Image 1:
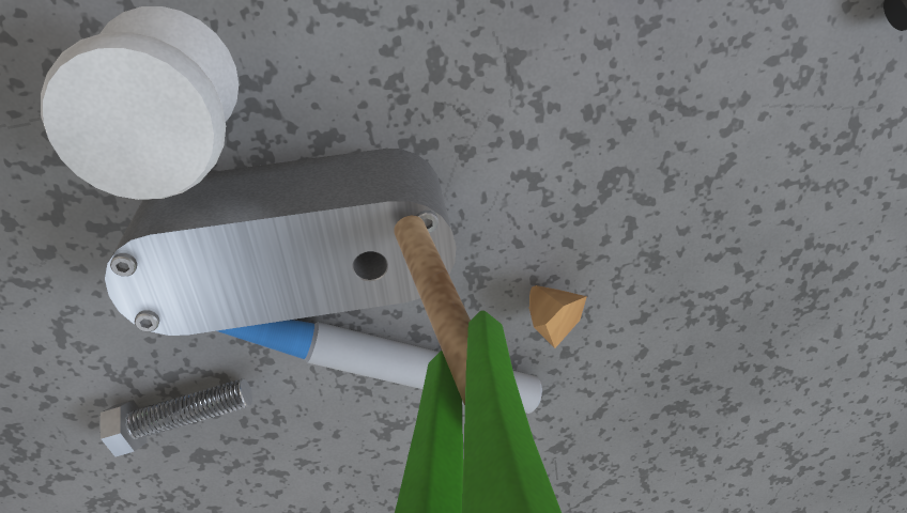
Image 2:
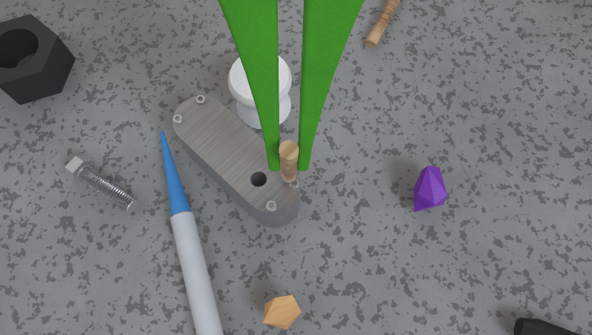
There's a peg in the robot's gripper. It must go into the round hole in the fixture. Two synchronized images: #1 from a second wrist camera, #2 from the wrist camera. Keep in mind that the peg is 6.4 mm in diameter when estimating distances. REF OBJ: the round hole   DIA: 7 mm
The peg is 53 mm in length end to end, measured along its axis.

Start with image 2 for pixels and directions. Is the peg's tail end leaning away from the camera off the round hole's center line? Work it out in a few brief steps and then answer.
If it were straight, the peg would be seen about 21° from end-on
It's seen about 9° from end-on
Its tail end leans 21 - 9 = 12° towards the camera, so its tip points away from the camera
=> no
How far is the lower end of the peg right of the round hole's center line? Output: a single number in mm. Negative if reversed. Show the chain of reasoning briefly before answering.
Tip at [288, 175], round hole at [258, 178]
Gap along the axis ≈ 3.0 mm
Pushed straight in, it lands at [288, 177]
Its miss has a component of 29.9 px right
Scale that way ≈ 2.3 px/mm
Offset = 29.9 / 2.3 = 13.0 mm
=> 13.0
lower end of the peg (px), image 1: [409, 228]
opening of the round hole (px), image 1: [370, 266]
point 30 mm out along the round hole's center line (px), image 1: [375, 359]
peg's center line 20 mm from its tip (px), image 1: [437, 292]
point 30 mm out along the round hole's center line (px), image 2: [251, 151]
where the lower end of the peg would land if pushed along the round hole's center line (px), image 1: [408, 221]
